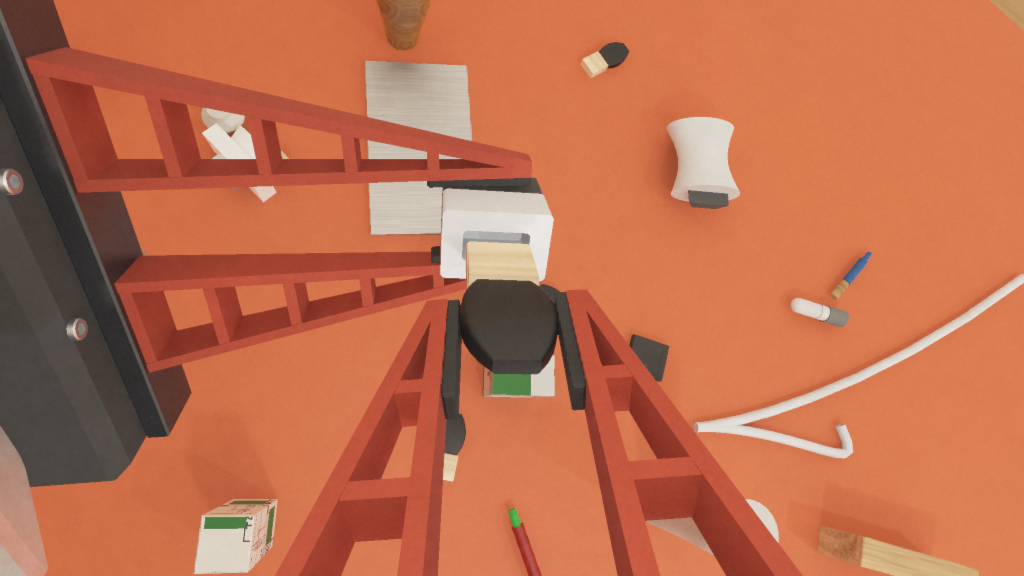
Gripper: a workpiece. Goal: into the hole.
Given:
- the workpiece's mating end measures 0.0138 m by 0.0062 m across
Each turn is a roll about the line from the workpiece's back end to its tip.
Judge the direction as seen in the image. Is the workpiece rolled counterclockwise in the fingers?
No
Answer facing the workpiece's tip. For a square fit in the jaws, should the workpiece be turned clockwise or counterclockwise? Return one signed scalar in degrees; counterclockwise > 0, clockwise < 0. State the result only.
-9
